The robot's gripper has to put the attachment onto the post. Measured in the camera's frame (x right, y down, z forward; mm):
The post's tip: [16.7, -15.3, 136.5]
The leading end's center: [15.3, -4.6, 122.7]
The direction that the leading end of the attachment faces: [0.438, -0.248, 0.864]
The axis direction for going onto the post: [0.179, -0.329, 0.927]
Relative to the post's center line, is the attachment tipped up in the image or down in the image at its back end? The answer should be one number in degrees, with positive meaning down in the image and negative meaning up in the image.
-3
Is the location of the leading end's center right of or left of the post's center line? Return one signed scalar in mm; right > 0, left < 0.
+1.6
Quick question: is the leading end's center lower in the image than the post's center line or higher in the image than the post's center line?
lower
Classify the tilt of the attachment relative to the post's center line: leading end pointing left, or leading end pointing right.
right
